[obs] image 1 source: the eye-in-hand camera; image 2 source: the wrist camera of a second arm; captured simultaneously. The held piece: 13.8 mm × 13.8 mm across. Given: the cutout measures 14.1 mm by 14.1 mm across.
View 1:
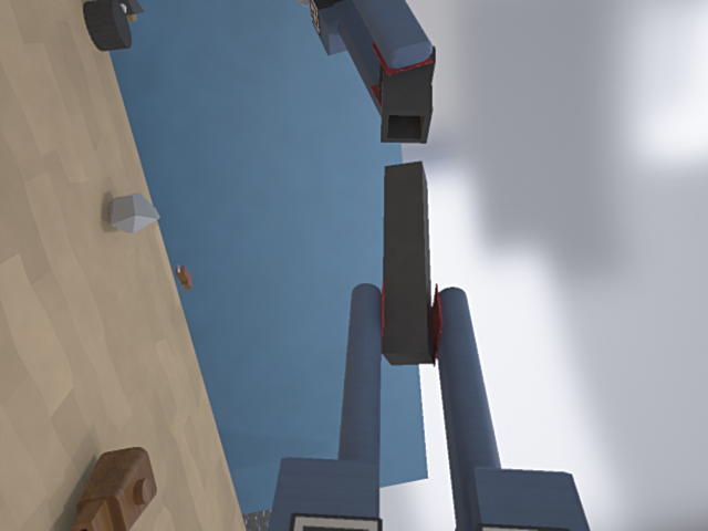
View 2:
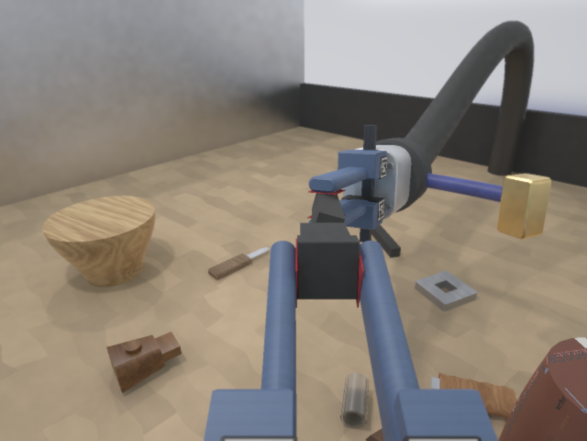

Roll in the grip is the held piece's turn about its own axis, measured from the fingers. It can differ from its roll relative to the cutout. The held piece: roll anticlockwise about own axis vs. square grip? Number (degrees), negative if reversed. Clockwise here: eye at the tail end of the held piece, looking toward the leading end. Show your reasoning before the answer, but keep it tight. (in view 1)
Across its leading end, its midline runs from (388, 177) to (424, 172)
Square in the fingers, that would run from (387, 174) to (425, 175)
So it's rolled about 15° anticlockwise
Answer: 15
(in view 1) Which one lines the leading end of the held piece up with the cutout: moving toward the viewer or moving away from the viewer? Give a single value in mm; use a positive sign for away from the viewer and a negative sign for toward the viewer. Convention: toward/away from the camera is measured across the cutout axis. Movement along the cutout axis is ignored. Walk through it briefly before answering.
View 1: leading end at (406, 174), cutout at (405, 127)
View 2: leading end at (328, 228), cutout at (321, 244)
Let g be the gap along the axis, d the offset away from view 1's camera, and s the offset to the right in view 1
s ≈ 0.5 mm
In view 1 it looks 17.0 mm out along the axis: 0.77 g + 0.64 d = 17.0
In view 2 it looks 5.0 mm across the axis (right is positive): -0.95 d + 0.31 s = 5.0
Solving: g = 26.3 mm, d = -5.1 mm
Answer: 5.1
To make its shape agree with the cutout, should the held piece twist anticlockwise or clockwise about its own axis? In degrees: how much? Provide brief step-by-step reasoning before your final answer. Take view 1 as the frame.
Across its leading end, its midline runs from (388, 177) to (424, 172)
Matched to the cutout, that would run from (387, 174) to (425, 175)
So it's rolled about 15° anticlockwise
Answer: clockwise, 15°
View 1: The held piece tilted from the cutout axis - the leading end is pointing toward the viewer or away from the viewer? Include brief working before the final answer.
If it were straight, the held piece would be seen about 55° from end-on
It's seen about 53° from end-on
Its tail end leans 55 - 53 = 2° toward the viewer, so its leading end points away from the viewer
Answer: away
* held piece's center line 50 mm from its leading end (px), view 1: (407, 298)
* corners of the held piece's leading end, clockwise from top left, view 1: (384, 166), (422, 160), (427, 183), (392, 188)
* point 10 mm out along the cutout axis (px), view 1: (405, 147)
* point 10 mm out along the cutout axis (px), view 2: (320, 237)
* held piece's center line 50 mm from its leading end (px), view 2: (325, 206)
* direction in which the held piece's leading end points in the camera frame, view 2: [-0.05, 0.25, -0.97]
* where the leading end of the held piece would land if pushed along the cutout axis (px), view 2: (333, 243)
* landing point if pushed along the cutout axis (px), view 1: (406, 118)
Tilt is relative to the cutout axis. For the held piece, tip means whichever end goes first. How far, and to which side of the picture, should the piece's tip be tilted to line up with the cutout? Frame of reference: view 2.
3° to the right
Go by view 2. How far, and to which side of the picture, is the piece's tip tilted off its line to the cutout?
3° to the left
